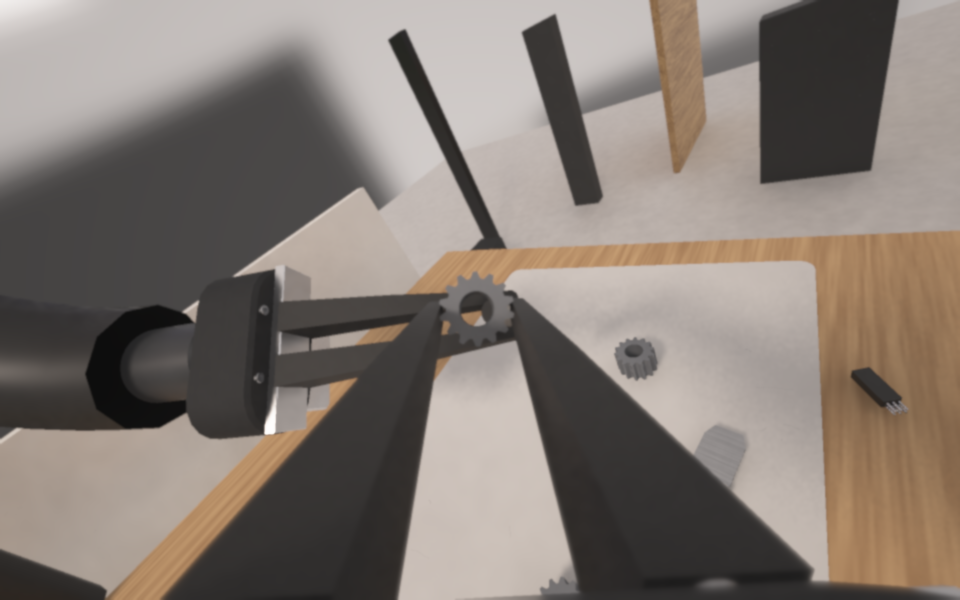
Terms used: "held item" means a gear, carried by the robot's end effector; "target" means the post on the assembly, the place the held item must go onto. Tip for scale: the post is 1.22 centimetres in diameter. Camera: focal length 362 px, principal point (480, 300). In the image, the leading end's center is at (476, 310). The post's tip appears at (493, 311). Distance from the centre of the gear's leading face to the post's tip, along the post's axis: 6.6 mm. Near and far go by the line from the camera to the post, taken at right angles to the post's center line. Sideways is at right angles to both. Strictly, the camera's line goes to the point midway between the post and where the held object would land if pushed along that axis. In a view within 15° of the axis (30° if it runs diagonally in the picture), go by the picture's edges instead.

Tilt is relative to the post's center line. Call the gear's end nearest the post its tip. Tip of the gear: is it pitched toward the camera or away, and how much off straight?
Away, 22.3°
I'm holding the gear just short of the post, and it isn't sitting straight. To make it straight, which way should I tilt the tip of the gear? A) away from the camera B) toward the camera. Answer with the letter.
B
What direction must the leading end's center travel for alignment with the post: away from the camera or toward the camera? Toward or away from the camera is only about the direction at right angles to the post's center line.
Toward
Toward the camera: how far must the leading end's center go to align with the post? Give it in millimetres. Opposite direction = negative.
5
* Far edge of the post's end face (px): (482, 305)
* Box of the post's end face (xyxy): [481, 298, 507, 325]
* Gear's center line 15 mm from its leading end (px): (476, 308)
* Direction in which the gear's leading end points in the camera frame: [-0.01, 0.06, 1.00]
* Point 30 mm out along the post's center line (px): (468, 298)
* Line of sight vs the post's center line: 20.7 degrees
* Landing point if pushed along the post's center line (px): (481, 312)
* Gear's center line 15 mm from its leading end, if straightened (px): (463, 303)
